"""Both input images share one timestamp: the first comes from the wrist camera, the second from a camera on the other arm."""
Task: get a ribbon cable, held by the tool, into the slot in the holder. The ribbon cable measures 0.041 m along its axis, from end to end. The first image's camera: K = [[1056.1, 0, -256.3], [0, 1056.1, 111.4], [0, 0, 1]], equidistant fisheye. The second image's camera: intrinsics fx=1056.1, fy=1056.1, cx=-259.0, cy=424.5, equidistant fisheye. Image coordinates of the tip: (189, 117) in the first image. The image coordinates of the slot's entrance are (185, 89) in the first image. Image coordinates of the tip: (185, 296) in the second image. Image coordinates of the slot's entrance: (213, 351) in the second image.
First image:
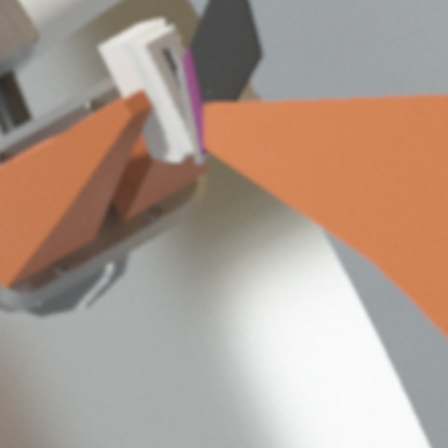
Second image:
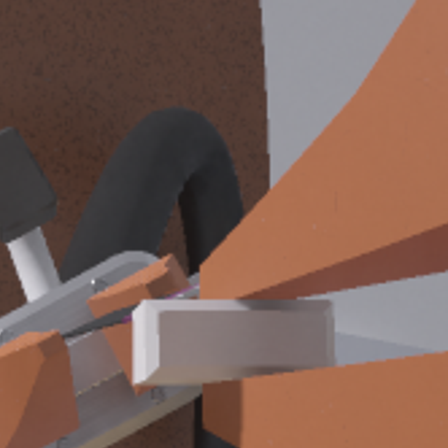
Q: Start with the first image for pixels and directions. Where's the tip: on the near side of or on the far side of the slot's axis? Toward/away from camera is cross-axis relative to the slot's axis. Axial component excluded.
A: near side
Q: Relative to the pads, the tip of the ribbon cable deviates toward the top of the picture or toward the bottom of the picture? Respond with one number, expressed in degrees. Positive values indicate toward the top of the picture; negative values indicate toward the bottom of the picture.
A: -23
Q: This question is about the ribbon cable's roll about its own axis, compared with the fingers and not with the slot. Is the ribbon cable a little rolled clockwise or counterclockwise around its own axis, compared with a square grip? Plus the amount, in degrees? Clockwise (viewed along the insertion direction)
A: 6 degrees counterclockwise
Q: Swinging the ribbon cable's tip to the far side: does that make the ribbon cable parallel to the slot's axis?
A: no
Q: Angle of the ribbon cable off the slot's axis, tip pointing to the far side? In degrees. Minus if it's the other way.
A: 9
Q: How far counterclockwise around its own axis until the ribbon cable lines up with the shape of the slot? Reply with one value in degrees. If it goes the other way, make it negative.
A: 24
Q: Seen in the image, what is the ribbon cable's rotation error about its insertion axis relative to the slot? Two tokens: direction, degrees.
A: clockwise 24
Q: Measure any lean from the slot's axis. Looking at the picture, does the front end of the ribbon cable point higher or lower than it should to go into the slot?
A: lower
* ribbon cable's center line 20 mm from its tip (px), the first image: (214, 65)
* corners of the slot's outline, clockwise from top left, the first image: (162, 50), (169, 46), (208, 128), (201, 132)
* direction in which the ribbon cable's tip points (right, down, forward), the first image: [0.18, 0.40, 0.90]
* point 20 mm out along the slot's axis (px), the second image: (194, 359)
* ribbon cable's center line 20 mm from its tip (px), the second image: (130, 312)
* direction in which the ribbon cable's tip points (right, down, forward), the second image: [0.17, -0.05, -0.98]
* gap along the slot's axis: 26.4 mm
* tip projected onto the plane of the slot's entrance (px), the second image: (209, 276)
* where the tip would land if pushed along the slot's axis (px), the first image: (136, 116)
